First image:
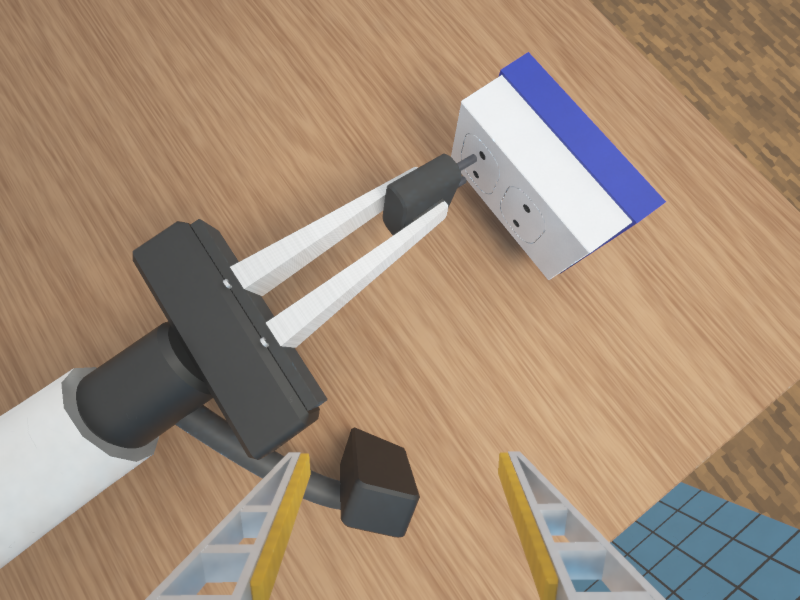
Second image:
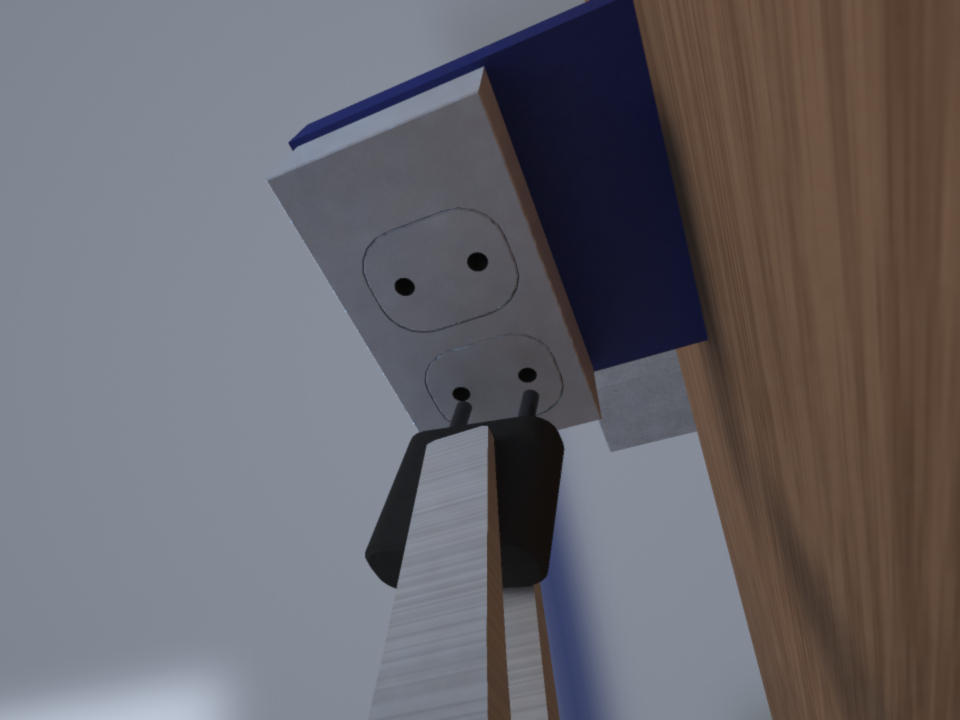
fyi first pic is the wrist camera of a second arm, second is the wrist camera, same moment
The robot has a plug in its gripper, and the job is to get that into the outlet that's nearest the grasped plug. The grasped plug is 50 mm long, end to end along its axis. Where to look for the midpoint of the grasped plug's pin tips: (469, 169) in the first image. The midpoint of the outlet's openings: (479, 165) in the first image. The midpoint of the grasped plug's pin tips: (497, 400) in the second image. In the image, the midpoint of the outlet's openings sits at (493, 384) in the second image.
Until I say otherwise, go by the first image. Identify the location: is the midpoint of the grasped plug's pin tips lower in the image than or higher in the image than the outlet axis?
Higher
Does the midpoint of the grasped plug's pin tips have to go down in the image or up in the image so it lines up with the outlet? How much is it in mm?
Down, 1 mm
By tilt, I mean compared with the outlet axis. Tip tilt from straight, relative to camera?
9° away from the camera.
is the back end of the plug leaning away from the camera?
no
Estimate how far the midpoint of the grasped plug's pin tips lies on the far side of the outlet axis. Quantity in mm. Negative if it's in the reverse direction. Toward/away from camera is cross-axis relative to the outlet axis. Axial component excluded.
1
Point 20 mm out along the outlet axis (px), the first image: (448, 185)
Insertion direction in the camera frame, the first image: [0.81, -0.57, 0.11]
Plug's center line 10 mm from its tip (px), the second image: (490, 427)
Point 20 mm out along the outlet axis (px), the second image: (491, 435)
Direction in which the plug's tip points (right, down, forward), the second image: [0.20, -0.62, 0.76]
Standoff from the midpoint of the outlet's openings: 5 mm
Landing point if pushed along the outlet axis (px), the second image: (497, 388)
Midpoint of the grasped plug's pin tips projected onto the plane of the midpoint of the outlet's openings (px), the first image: (477, 163)
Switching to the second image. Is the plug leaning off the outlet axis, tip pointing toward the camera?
Yes
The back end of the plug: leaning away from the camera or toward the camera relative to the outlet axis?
Away
